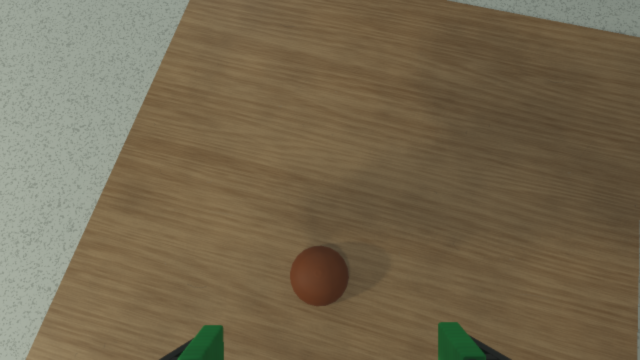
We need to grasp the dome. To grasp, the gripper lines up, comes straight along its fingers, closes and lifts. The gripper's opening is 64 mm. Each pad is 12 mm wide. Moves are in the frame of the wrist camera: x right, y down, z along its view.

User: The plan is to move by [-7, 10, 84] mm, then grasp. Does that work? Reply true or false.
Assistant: false

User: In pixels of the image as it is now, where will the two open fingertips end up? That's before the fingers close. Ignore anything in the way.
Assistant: [250, 297] and [373, 296]

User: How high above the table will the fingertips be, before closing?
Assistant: 10 mm
